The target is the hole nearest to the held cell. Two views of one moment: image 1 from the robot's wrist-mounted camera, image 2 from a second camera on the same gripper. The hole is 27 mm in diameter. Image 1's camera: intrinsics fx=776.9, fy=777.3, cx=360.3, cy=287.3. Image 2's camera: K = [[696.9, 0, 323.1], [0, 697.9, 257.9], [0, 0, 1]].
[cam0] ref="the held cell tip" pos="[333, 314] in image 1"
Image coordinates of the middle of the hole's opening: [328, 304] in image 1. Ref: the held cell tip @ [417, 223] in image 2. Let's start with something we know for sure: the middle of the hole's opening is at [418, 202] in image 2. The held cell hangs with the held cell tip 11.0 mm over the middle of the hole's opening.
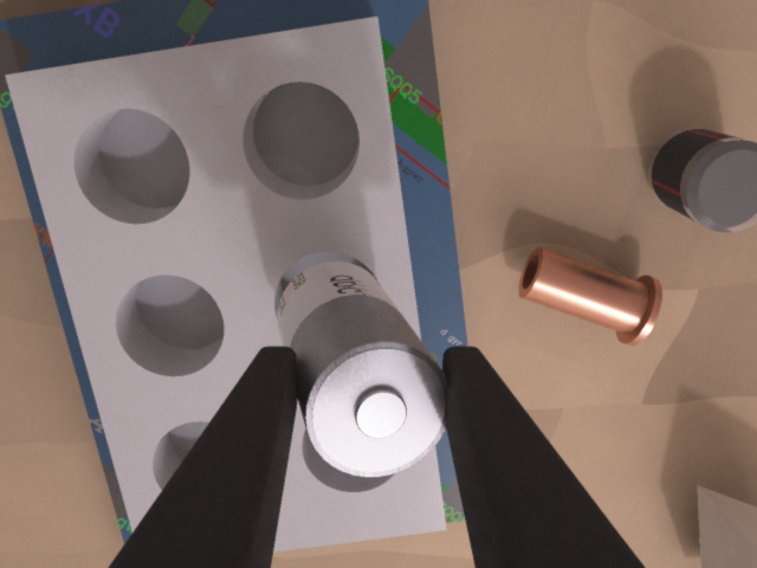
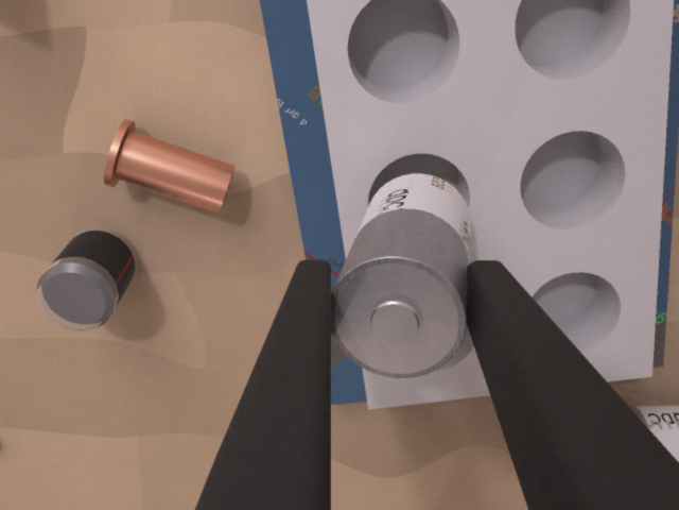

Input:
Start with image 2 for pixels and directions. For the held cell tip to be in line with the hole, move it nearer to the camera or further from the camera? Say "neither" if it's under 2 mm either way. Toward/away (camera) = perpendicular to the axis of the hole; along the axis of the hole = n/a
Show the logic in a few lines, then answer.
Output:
Image 2: tip at [417, 223], hole at [418, 202]
Image 1: tip at [333, 314], hole at [328, 304]
Let g be the gap along the axis, d the offset away from image 2's camera, and s the offset to the right in image 2
s ≈ -1.7 mm
In image 2 it looks 4.7 mm out along the axis: 0.37 g + 0.93 d + 0.01 s = 4.7
In image 1 it looks 2.3 mm out along the axis: 0.33 g - 0.85 d + 0.42 s = 2.3
Solving: g = 11.0 mm, d = 0.7 mm
=> neither

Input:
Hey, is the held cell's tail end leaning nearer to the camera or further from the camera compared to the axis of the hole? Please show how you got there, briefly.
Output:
Tip at [417, 223]
50 mm back along its center line: [395, 320]
If it were straight, that would be at [448, 324]
The difference has a component of 15.6 px nearer to the camera
At about 4.65 px/mm, that's 15.6 / 4.65 = 3.4 mm
Its tail end leans asin(3.4 / 50) = 4° that way, so its tip points further from the camera
=> nearer

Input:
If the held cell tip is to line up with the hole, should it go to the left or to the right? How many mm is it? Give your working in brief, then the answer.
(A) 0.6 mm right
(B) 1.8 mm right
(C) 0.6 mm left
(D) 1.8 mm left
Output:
Tip at [417, 223], hole at [418, 202]
Gap along the axis ≈ 11.0 mm
Pushed straight in, it lands at [413, 207]
Its miss has a component of 6.7 px to the left
Scale that way ≈ 3.82 px/mm
Offset = 6.7 / 3.82 = 1.8 mm
=> B
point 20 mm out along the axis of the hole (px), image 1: [325, 333]
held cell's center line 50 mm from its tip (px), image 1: [379, 412]
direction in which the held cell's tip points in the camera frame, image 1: [-0.19, -0.30, 0.93]
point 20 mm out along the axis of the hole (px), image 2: [428, 232]
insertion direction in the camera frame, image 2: [0.01, -0.42, 0.91]
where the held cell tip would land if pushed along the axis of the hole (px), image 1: [334, 299]

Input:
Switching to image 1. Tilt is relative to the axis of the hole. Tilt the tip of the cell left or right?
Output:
Right

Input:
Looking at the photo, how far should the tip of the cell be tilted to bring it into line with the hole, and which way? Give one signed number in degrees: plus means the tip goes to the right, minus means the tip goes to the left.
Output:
11°
